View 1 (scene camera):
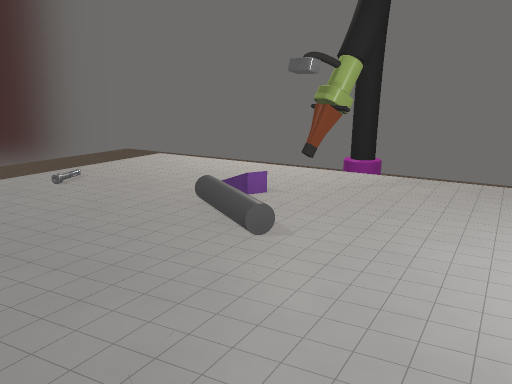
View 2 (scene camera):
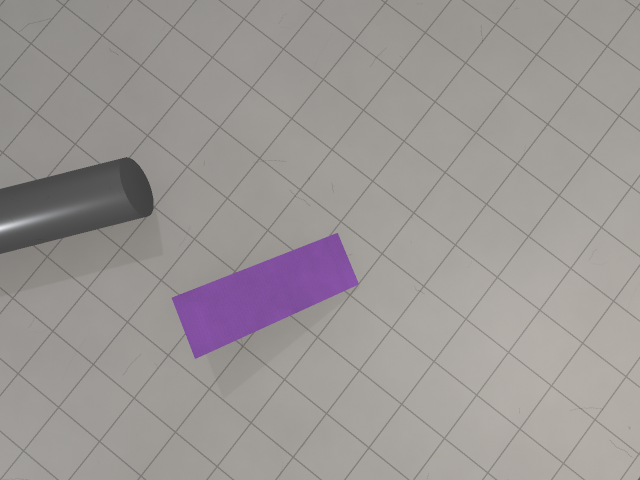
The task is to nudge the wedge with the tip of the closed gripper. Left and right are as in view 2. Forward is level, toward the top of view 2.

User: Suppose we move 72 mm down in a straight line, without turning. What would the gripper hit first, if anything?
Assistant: The table
